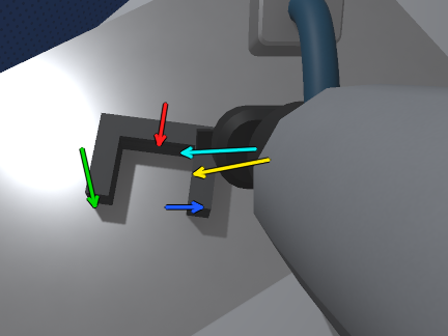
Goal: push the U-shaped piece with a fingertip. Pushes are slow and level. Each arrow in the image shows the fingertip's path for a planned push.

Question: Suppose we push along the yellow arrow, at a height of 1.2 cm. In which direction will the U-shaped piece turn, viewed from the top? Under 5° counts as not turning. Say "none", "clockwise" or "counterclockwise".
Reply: clockwise

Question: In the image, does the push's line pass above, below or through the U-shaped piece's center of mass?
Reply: Below it

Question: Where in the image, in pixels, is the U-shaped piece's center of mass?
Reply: (156, 156)

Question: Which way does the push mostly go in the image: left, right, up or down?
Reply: left

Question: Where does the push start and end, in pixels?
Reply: From (268, 159) to (195, 173)
